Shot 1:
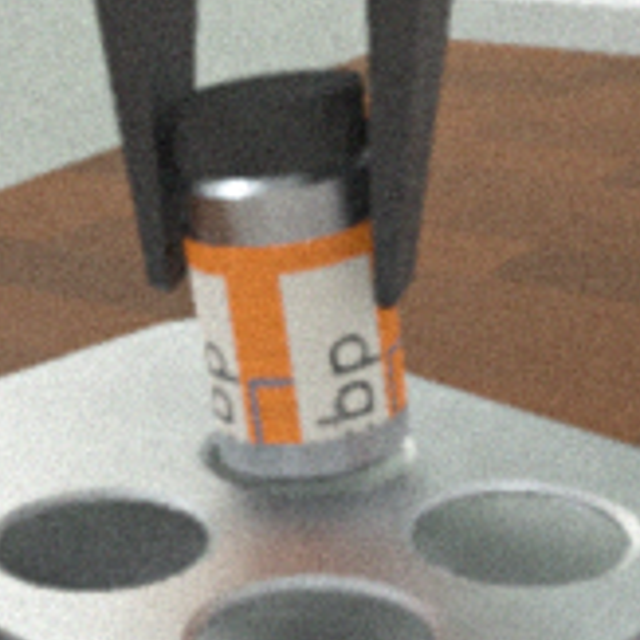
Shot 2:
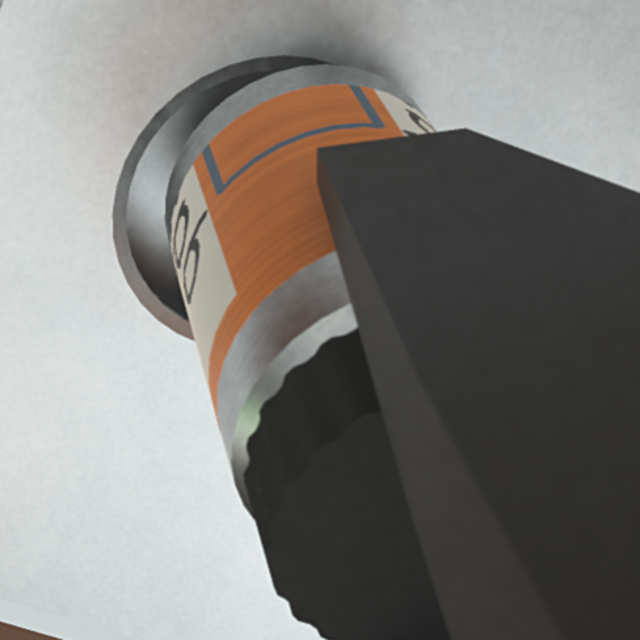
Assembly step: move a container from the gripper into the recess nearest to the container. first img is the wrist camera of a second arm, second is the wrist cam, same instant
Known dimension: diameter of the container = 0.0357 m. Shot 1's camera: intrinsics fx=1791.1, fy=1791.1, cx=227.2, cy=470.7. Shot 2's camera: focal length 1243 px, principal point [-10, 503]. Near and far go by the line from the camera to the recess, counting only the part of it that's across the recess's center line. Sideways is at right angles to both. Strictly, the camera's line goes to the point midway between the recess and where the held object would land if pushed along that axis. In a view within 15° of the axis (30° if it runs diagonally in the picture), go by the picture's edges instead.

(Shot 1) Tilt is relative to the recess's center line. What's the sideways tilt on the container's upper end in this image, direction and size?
Left, 7°

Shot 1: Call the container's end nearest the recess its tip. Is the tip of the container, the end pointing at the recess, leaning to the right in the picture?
Yes

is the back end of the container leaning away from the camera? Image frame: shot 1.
yes

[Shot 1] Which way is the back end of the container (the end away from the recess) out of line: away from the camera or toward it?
Away from the camera

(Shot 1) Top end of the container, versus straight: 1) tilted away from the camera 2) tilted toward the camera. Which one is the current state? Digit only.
1

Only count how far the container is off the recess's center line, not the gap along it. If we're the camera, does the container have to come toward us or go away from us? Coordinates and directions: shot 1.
away from us

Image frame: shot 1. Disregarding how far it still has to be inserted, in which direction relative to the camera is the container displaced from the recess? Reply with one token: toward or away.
toward

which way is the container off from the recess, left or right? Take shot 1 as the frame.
right

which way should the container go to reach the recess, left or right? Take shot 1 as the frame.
left
